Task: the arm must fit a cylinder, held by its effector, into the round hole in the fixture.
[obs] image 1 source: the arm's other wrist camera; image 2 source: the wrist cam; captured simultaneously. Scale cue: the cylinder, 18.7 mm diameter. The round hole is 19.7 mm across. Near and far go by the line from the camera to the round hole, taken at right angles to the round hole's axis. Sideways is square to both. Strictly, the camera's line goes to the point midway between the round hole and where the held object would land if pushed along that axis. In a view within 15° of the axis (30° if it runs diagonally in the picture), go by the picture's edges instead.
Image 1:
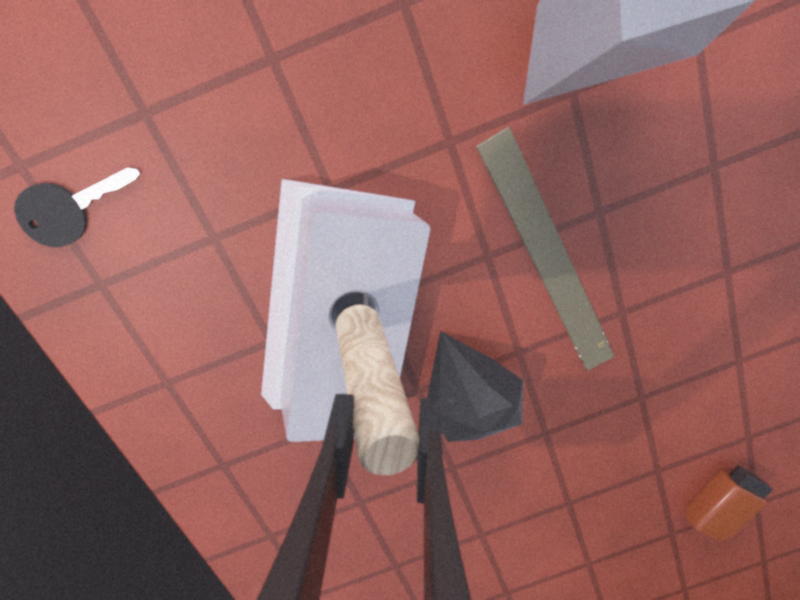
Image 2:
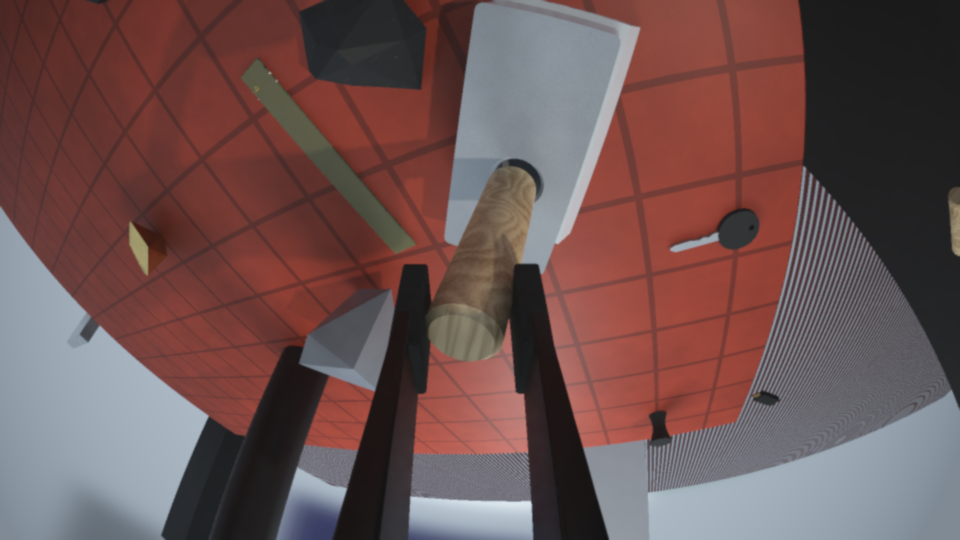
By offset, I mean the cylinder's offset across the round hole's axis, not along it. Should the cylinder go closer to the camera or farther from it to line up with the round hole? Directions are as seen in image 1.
Closer

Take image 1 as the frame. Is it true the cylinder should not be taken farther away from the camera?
Yes

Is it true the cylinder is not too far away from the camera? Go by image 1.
No

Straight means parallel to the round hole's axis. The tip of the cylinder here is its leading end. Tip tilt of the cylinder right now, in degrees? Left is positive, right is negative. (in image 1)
-7°
